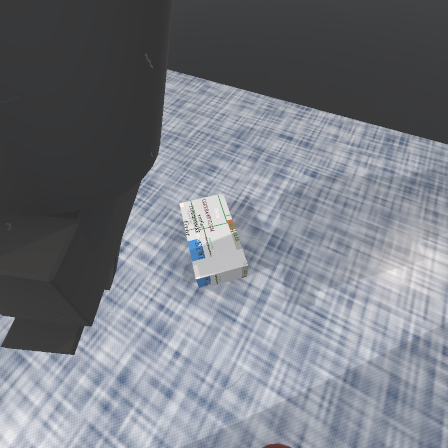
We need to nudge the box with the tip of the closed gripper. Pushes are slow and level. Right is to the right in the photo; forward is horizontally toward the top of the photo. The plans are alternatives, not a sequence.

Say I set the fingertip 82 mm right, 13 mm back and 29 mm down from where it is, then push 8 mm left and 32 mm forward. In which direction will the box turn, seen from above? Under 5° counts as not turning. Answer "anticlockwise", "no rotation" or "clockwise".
no rotation

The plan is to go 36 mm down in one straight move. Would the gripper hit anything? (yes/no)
no

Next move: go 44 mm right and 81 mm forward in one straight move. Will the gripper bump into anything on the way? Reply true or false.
false

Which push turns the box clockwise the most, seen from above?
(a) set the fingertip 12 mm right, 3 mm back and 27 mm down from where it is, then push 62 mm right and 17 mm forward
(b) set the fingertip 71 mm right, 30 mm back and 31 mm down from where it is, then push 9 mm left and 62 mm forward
(b)
